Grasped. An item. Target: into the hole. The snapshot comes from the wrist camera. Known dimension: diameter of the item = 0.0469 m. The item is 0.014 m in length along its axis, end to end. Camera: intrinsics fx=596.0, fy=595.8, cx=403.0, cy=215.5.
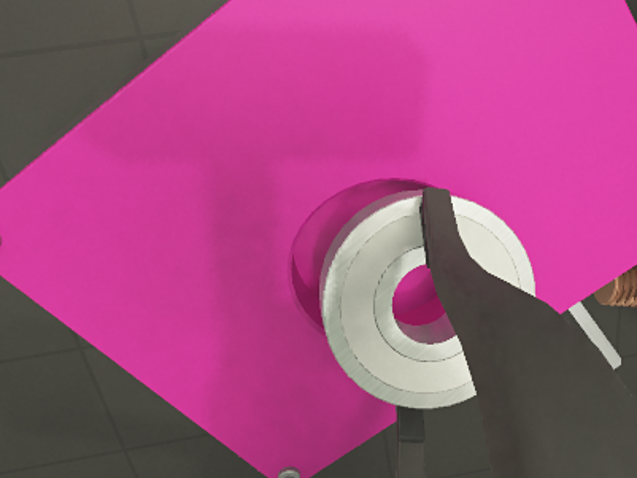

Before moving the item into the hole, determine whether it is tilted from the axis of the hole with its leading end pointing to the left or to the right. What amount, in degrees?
Left, 7°
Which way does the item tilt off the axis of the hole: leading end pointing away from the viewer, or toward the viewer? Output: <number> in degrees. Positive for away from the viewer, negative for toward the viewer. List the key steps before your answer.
Leading end at [419, 288]
10 mm back along its center line: [428, 299]
If it were straight, that would be at [426, 313]
The difference has a component of 11.5 px toward the viewer
At about 3.72 px/mm, that's 11.5 / 3.72 = 3.1 mm
Its tail end leans asin(3.1 / 10) = 18° that way, so its leading end points away from the viewer
Answer: 18
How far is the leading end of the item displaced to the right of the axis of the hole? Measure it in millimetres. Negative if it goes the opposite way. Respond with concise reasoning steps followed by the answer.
Leading end at [419, 288], hole at [388, 270]
Gap along the axis ≈ 9.3 mm
Pushed straight in, it lands at [412, 268]
Its miss has a component of 23.7 px to the right
Scale that way ≈ 4.01 px/mm
Offset = 23.7 / 4.01 = 5.9 mm
Answer: 5.9
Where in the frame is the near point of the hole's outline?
[364, 186]
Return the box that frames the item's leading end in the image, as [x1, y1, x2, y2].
[319, 190, 512, 384]
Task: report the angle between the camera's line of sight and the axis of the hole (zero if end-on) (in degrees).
32°
